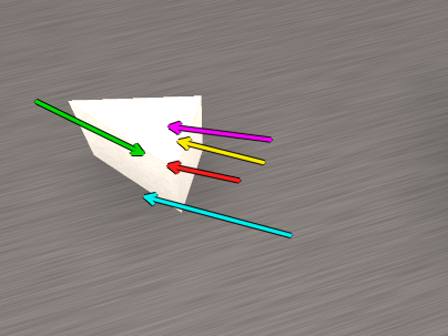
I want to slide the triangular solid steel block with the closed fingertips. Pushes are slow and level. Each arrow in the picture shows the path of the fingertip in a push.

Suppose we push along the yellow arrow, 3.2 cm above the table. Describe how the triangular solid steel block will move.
It slides along with almost no turn.

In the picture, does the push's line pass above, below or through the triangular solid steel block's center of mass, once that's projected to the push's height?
Through it

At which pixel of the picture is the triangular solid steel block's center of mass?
(154, 148)

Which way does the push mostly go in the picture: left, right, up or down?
left

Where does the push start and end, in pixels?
From (263, 162) to (179, 141)
